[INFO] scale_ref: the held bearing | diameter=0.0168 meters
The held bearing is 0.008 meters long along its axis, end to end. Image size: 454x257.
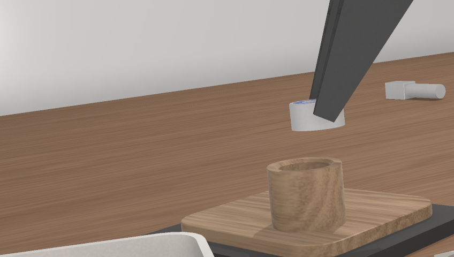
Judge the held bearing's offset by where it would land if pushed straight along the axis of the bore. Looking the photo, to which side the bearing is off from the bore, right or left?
Right
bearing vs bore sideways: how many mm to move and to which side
6 mm, left
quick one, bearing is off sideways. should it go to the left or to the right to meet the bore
to the left
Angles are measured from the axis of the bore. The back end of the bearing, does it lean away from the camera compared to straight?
Yes
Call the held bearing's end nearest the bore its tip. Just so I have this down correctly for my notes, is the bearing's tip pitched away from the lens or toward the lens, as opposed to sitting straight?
Toward
